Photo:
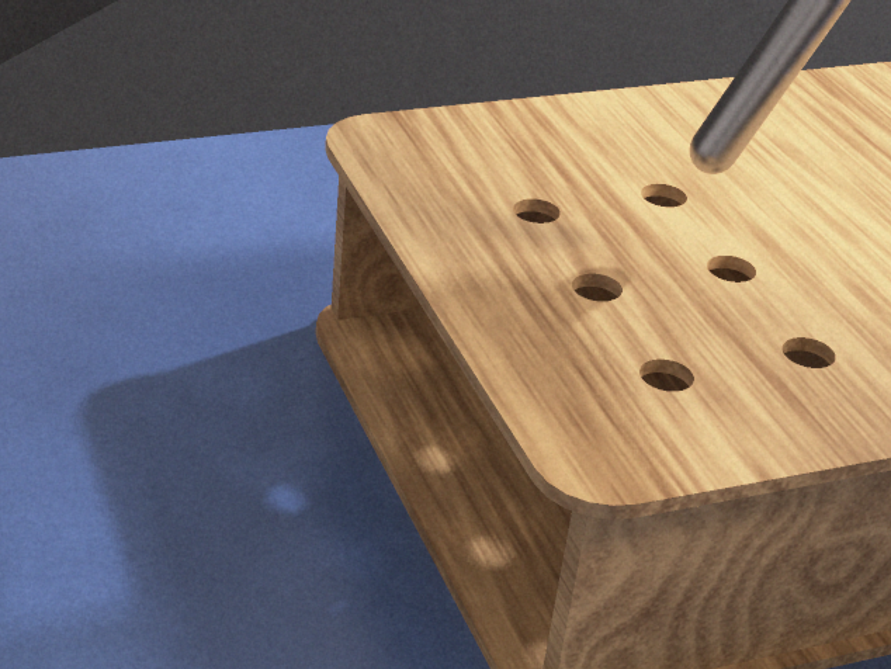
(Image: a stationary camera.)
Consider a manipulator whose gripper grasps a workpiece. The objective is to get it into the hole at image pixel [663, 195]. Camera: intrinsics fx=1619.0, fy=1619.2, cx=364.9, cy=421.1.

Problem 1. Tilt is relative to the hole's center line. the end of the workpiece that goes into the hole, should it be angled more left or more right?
right

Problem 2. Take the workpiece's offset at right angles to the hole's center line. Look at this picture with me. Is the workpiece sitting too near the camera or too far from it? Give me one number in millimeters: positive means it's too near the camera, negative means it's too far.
+11.6 mm

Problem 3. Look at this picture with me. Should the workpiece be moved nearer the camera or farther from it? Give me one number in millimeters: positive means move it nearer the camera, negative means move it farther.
-11.6 mm

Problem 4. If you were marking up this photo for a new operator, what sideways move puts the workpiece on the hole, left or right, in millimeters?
Left, 3.5 mm

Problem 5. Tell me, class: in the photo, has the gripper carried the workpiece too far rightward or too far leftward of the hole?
It has carried it too far rightward.

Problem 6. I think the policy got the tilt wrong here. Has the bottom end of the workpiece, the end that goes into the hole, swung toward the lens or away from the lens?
toward

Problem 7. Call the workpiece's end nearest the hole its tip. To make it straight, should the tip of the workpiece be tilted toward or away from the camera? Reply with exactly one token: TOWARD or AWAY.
AWAY
